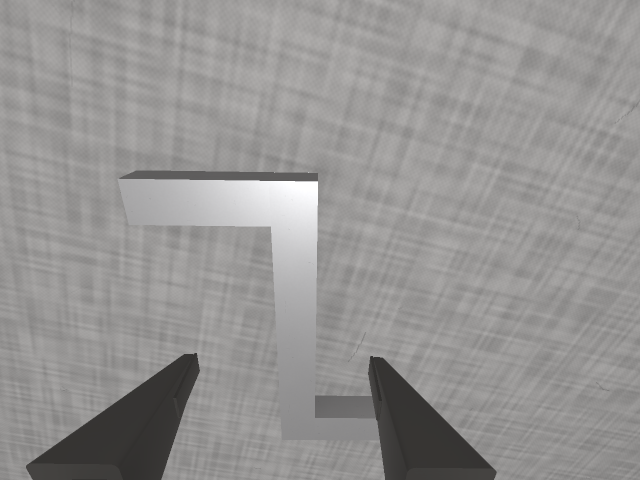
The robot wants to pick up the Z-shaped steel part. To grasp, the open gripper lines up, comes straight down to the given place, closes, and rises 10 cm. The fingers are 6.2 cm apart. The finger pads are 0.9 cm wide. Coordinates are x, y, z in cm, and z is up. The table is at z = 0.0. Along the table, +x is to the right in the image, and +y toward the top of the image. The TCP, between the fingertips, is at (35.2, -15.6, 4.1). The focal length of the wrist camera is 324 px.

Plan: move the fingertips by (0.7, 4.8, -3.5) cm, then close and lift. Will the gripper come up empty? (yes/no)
yes

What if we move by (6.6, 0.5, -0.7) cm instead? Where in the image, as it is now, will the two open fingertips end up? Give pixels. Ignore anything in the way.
(377, 337) and (538, 339)

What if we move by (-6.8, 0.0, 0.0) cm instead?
(11, 362) and (184, 365)
